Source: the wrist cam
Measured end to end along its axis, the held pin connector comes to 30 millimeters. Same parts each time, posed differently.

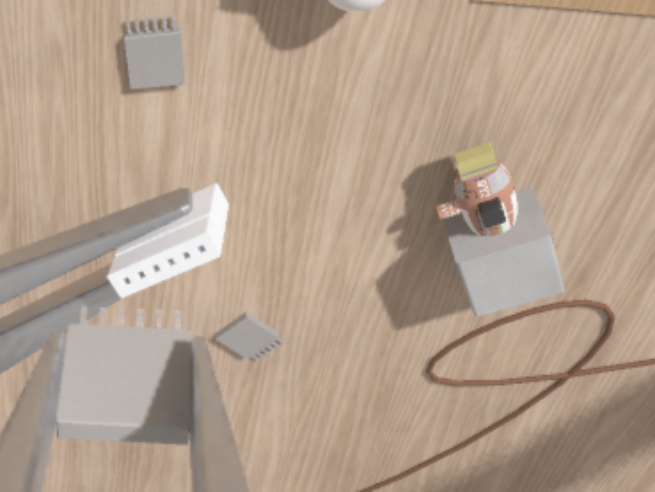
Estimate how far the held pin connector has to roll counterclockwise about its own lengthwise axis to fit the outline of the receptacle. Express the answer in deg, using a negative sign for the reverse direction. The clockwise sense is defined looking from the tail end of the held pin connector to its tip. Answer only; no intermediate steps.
33
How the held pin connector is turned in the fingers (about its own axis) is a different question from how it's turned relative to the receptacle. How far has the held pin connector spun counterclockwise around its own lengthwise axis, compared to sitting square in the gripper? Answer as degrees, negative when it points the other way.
-1
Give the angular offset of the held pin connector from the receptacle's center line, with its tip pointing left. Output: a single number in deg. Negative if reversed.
8
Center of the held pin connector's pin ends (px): [131, 310]
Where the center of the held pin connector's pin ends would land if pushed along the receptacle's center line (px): [145, 259]
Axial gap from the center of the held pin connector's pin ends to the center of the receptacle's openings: 19 mm

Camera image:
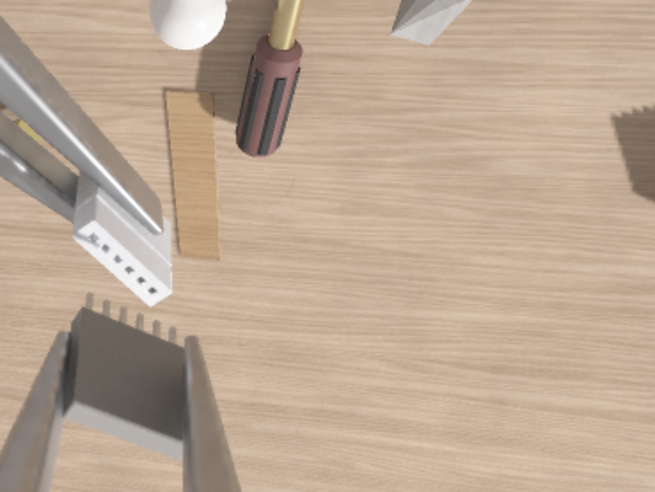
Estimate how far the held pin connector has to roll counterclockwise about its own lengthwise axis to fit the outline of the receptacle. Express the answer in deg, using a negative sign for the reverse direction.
-21
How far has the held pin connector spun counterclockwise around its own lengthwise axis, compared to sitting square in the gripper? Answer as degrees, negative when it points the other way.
-27
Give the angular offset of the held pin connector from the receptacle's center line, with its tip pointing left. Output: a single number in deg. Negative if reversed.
0
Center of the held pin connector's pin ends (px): [131, 311]
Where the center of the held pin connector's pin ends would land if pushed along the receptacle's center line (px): [133, 269]
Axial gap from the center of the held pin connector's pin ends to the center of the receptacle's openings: 13 mm

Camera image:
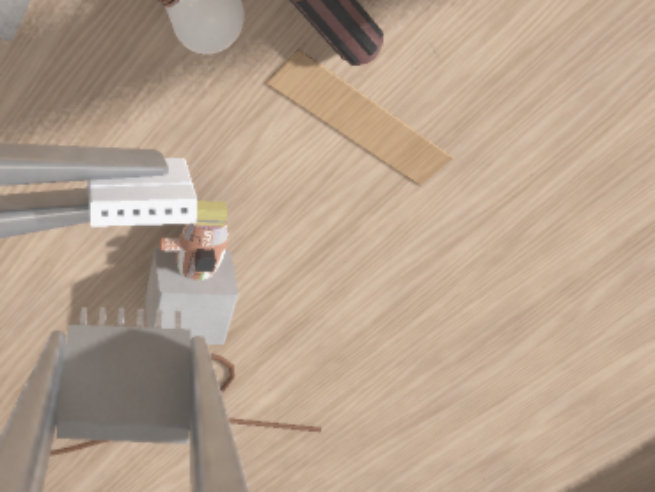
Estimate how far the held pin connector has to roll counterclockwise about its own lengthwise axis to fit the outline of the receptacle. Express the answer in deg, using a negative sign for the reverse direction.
0
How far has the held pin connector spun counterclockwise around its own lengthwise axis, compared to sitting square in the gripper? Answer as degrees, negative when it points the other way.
0
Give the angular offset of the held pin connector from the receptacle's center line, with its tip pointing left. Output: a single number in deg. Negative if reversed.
-9
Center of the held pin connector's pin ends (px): [131, 310]
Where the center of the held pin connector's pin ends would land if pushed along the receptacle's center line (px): [117, 216]
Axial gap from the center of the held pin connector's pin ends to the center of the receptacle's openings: 40 mm

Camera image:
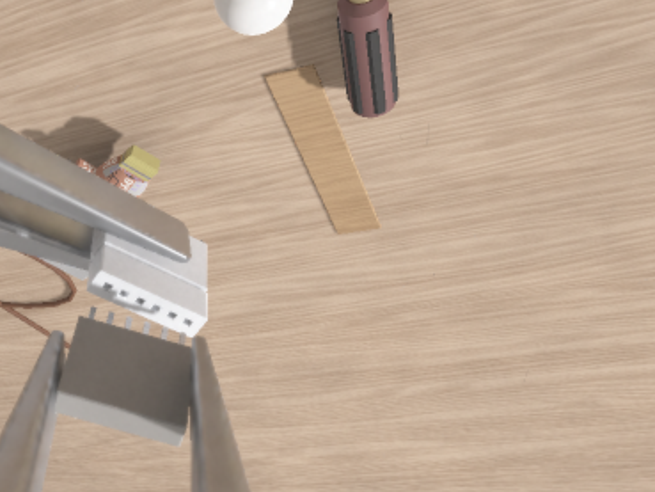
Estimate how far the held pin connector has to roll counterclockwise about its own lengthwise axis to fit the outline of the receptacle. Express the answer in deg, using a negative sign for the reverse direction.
-15
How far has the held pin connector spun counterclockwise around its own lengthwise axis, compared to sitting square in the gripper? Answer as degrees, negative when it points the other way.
-14
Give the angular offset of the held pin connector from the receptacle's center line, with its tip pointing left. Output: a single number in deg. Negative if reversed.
-4
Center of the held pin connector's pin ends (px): [138, 321]
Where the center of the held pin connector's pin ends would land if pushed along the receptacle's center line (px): [138, 310]
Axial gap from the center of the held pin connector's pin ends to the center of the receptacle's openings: 3 mm

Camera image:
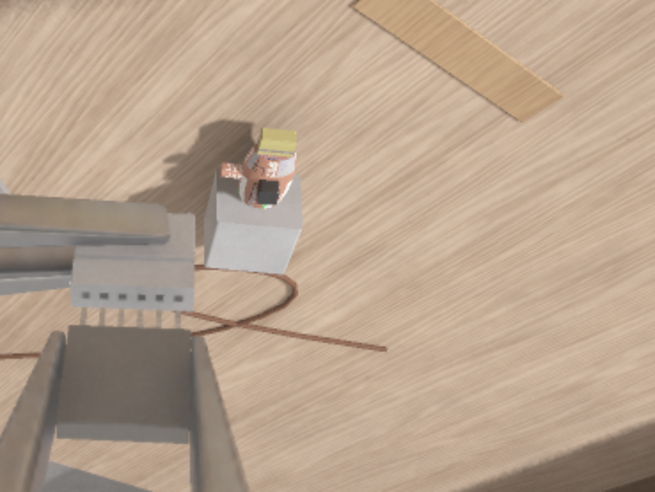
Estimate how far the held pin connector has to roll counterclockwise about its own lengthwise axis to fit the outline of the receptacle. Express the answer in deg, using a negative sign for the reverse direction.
0
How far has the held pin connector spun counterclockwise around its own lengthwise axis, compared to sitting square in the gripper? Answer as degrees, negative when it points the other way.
0
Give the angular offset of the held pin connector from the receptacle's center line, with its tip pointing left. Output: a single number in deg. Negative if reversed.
0
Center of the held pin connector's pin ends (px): [131, 310]
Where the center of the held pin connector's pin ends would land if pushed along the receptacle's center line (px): [132, 297]
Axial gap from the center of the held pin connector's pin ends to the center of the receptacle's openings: 4 mm

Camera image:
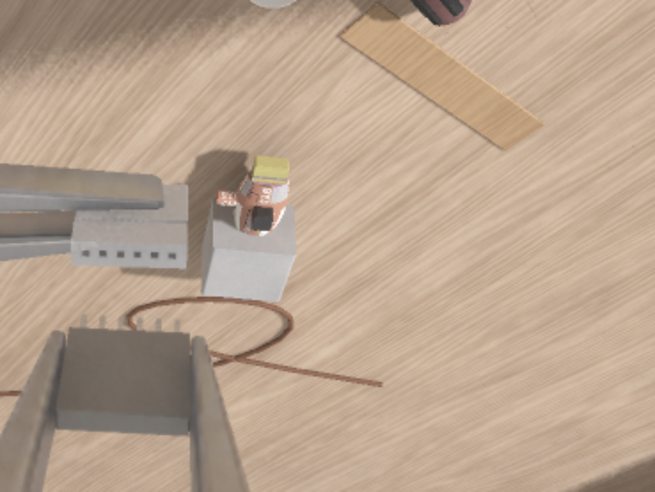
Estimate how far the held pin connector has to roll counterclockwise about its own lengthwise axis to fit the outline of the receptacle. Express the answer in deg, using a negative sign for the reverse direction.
1
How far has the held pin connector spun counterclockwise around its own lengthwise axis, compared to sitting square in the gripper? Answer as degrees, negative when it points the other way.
-1
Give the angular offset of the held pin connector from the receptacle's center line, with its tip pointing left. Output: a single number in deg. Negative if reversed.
0
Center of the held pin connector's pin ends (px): [130, 318]
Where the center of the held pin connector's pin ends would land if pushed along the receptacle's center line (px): [135, 259]
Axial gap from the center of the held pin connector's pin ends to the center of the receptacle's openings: 19 mm

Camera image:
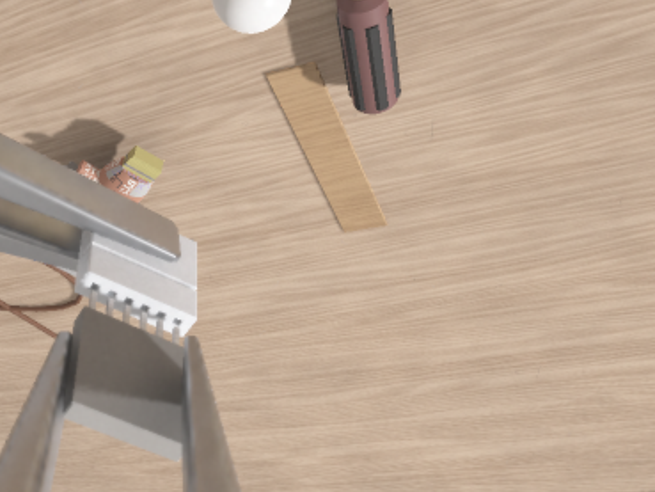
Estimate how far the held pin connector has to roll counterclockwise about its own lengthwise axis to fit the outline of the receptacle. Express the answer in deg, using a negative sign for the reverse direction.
0
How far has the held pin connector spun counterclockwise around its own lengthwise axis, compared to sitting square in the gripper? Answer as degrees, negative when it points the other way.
-28
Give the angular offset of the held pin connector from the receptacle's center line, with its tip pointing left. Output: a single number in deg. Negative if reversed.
0
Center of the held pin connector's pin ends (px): [135, 311]
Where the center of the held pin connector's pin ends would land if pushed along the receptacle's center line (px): [135, 304]
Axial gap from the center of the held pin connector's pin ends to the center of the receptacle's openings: 2 mm

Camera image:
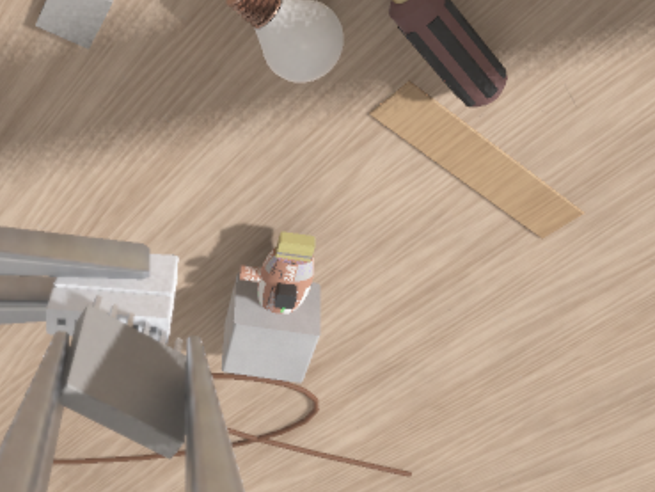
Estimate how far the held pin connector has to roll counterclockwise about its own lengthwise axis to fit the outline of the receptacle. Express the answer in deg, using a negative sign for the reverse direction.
28
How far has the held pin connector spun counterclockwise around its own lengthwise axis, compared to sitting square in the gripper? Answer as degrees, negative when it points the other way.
-29
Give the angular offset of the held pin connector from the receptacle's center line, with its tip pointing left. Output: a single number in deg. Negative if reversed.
0
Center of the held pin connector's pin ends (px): [139, 319]
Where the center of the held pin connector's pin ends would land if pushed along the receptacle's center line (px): [139, 318]
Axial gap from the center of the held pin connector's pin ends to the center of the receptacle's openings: 0 mm
